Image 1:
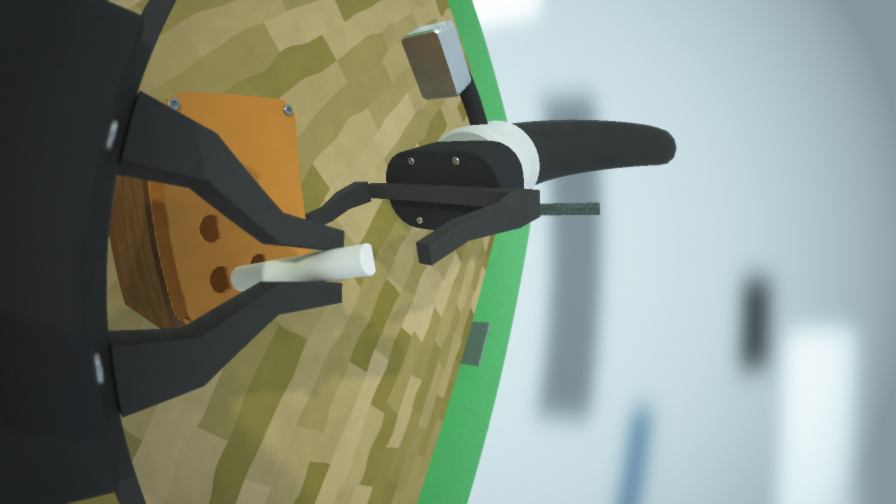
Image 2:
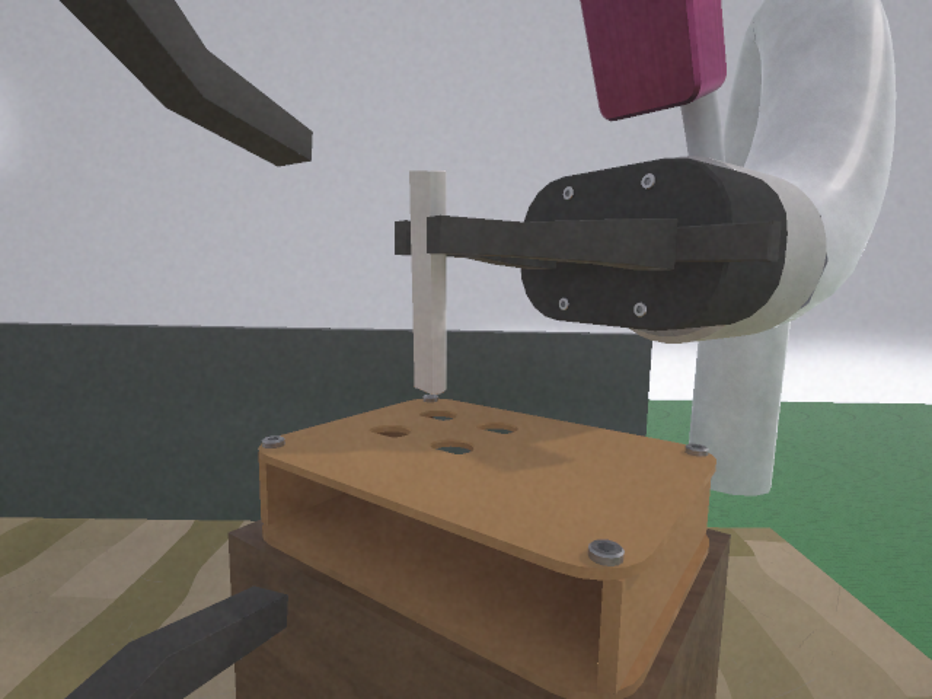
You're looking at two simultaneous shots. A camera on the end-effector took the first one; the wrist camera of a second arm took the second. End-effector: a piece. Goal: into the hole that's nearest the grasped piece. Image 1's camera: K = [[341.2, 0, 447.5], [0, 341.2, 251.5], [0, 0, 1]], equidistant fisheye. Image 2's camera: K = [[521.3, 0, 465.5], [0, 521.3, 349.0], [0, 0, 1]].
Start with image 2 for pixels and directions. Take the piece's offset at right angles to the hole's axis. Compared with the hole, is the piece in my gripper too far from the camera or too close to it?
It's too close to the camera.

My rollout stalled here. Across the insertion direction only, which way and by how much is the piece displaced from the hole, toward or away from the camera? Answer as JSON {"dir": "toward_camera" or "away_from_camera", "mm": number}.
{"dir": "toward_camera", "mm": 2.9}

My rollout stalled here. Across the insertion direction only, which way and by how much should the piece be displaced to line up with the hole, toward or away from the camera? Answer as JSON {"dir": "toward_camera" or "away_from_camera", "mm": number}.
{"dir": "away_from_camera", "mm": 2.9}

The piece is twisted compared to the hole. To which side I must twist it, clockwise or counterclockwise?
Counterclockwise

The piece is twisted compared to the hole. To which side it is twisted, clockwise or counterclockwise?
Clockwise

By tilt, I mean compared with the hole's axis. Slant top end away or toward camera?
away

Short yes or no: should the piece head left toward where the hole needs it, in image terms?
No

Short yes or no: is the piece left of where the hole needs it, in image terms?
Yes
